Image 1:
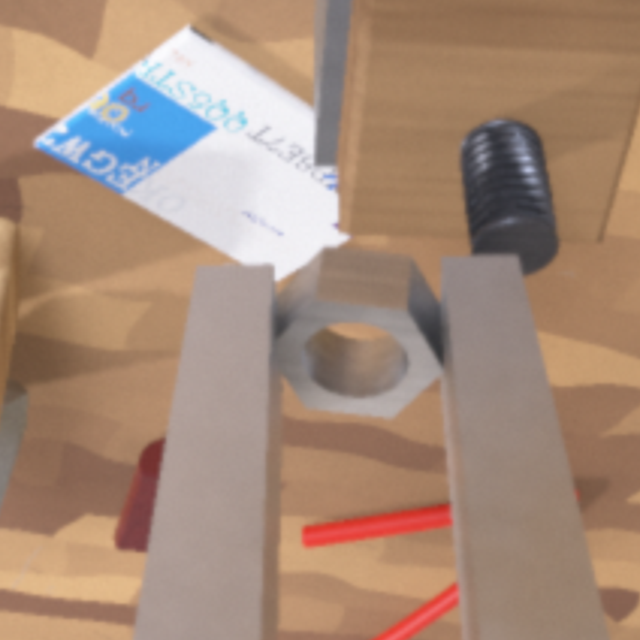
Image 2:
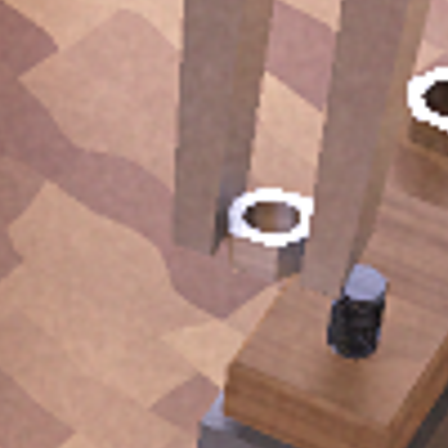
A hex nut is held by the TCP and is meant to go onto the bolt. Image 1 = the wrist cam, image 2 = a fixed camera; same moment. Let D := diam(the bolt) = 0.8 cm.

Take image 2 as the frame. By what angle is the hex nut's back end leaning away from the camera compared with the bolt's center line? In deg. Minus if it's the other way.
8
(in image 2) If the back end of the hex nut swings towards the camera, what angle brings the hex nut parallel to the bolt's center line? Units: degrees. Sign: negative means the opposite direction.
8
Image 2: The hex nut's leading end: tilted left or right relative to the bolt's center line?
right
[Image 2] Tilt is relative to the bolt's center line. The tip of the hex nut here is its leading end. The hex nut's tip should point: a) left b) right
a
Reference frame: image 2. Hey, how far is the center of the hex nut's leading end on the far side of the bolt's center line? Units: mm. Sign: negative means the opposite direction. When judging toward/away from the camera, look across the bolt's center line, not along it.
0.4
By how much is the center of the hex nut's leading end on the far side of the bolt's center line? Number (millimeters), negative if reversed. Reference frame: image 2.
0.4
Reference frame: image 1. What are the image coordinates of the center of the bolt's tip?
x=515, y=250
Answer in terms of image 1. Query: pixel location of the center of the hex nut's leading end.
x=361, y=303
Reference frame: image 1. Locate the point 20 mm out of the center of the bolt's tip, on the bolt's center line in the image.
x=544, y=447
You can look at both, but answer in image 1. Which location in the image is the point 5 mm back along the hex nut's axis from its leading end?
x=356, y=345
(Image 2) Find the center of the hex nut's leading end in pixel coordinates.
x=271, y=253
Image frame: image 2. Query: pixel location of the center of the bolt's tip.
x=361, y=282
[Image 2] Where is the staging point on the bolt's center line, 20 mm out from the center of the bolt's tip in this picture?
x=376, y=186
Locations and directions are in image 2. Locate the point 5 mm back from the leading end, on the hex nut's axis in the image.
x=272, y=226
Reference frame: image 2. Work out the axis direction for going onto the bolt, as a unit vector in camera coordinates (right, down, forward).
[-0.02, 0.77, 0.64]
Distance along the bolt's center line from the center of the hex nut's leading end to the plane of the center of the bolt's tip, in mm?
2.8 mm
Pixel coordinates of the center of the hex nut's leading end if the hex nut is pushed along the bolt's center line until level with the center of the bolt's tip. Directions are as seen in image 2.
x=269, y=266
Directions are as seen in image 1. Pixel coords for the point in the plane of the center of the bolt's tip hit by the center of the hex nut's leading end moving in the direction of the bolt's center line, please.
x=360, y=278
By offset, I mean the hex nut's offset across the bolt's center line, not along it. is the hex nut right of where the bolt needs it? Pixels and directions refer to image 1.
no
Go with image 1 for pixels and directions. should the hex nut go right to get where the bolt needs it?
yes
